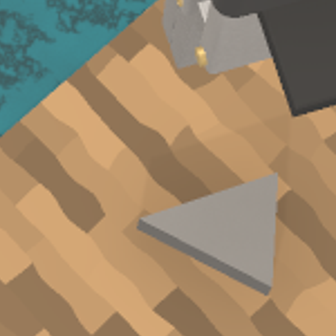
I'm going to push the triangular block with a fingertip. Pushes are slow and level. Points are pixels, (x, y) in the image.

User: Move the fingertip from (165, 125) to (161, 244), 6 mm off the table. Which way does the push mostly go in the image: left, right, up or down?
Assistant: down

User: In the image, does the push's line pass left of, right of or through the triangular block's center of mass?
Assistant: Left of it

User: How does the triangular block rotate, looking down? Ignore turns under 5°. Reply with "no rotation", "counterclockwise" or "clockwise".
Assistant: counterclockwise
